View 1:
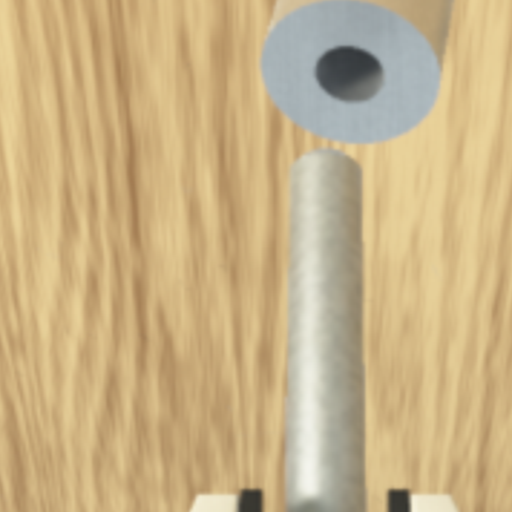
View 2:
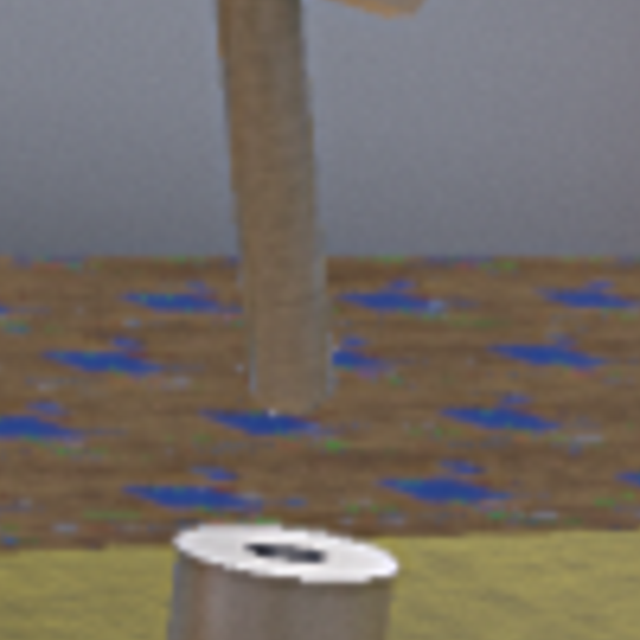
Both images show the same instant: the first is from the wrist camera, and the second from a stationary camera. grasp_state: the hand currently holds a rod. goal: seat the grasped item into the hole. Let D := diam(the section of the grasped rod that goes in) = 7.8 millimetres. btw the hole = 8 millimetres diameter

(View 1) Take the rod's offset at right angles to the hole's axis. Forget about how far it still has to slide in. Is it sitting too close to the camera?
No

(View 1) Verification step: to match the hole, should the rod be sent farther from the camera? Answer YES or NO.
NO

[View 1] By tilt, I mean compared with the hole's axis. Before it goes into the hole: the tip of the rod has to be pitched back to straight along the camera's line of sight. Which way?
Away from the lens

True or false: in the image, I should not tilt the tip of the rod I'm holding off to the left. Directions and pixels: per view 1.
True

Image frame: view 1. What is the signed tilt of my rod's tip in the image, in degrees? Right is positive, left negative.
-12°

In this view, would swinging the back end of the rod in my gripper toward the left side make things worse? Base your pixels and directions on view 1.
No
